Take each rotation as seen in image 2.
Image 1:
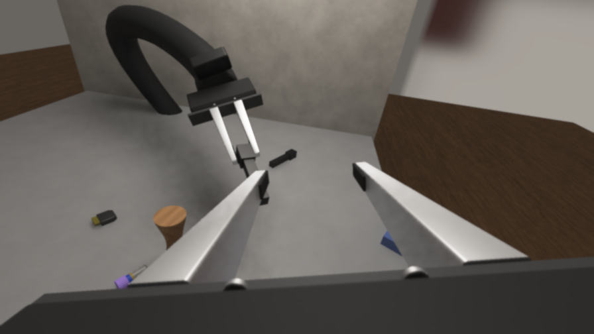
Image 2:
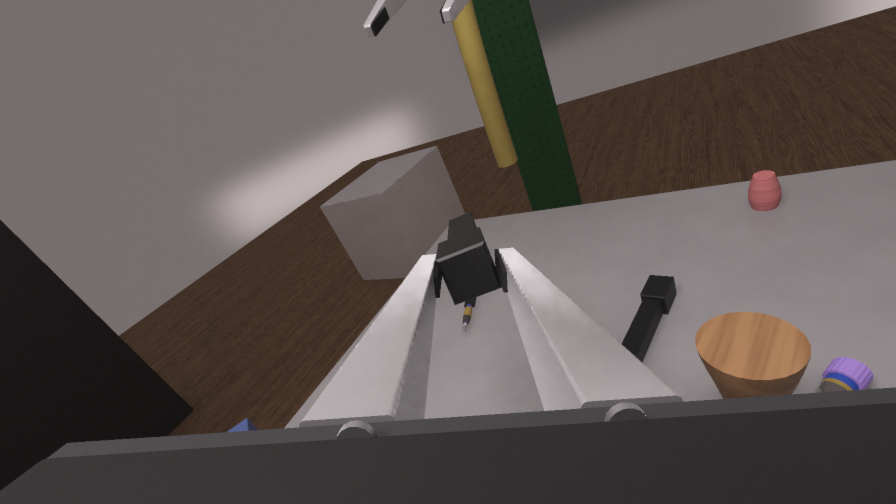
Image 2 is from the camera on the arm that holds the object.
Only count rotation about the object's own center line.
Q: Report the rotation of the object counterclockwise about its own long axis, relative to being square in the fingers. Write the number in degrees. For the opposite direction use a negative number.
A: 17
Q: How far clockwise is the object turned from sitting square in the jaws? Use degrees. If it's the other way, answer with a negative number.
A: -17
